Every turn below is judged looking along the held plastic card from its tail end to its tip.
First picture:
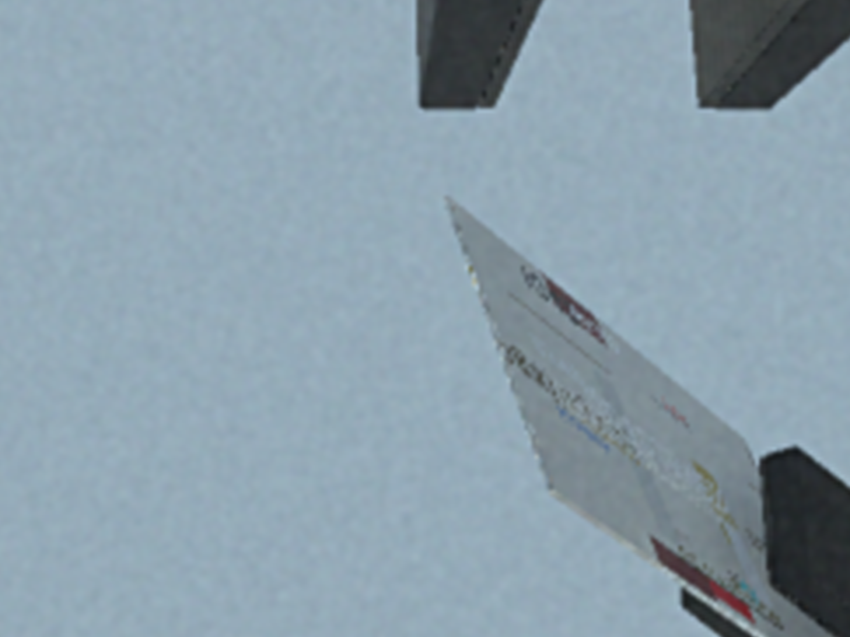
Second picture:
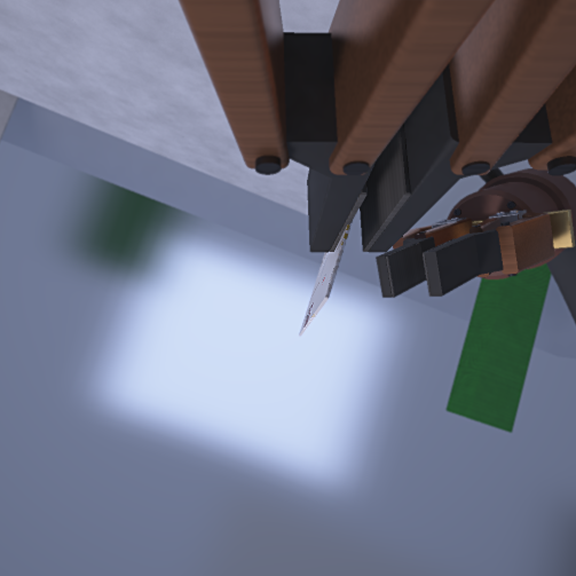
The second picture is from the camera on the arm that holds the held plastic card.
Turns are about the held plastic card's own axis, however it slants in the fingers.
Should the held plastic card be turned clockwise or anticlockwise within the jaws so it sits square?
anticlockwise
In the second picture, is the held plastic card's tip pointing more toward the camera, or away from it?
away
